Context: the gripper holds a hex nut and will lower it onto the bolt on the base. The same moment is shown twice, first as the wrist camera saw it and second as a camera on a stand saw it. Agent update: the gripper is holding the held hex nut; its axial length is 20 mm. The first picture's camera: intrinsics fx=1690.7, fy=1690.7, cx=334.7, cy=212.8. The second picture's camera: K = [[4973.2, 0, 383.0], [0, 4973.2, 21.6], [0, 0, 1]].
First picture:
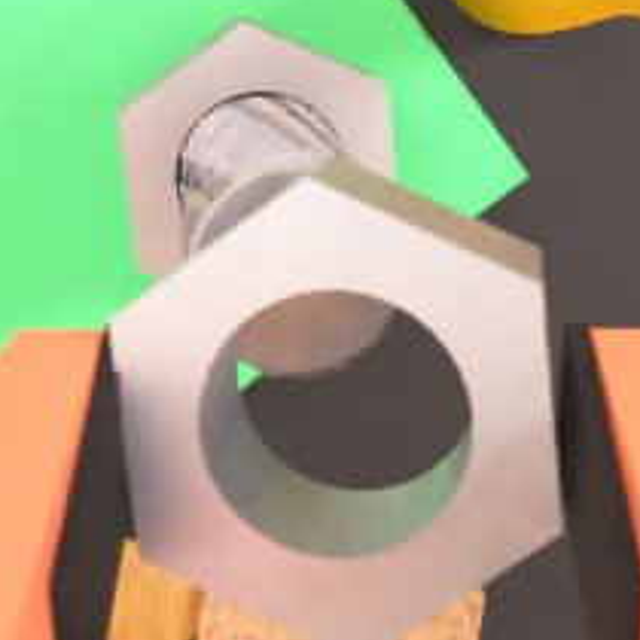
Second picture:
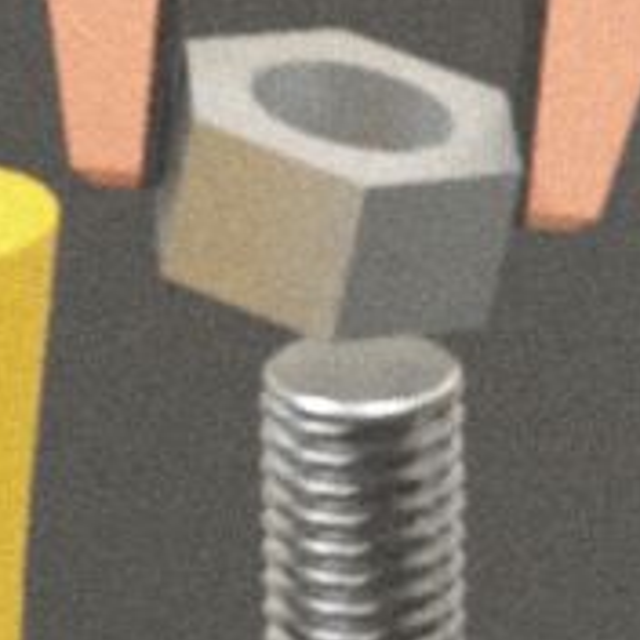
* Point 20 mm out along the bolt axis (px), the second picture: (359, 208)
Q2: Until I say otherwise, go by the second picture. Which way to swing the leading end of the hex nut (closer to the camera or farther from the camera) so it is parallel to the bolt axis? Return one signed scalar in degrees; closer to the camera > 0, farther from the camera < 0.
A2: +3
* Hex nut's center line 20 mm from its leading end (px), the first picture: (334, 424)
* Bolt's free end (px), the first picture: (297, 272)
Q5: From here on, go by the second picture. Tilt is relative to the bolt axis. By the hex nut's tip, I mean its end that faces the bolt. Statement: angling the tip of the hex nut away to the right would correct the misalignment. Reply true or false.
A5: true
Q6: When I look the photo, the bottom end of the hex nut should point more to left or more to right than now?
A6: right
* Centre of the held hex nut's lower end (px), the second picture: (317, 260)
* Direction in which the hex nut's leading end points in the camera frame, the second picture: [-0.21, 0.91, 0.37]
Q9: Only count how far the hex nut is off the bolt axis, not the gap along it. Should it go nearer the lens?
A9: Yes
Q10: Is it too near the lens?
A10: No
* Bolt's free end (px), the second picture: (361, 367)
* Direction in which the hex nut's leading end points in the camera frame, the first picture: [0.12, -0.14, 0.98]
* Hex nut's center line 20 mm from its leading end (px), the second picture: (352, 108)
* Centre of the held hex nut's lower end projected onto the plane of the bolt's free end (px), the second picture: (318, 338)
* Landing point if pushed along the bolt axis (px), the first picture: (347, 347)
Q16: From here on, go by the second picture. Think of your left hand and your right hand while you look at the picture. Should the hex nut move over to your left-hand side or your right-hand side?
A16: It should move over to the right-hand side.
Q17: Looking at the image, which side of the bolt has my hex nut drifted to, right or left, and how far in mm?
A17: Left, 5.0 mm
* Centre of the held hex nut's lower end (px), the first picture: (358, 372)
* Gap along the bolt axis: 10.0 mm
